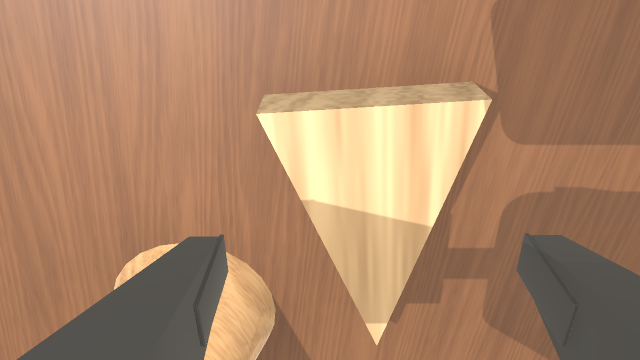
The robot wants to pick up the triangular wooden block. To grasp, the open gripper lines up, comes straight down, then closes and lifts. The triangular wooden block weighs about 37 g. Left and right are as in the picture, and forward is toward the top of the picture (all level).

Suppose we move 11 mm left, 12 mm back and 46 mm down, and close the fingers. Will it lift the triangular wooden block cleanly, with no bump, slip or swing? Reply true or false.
false

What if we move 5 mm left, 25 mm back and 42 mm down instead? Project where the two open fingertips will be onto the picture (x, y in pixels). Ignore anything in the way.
[241, 238] and [443, 237]

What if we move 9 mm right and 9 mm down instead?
[267, 231] and [540, 229]
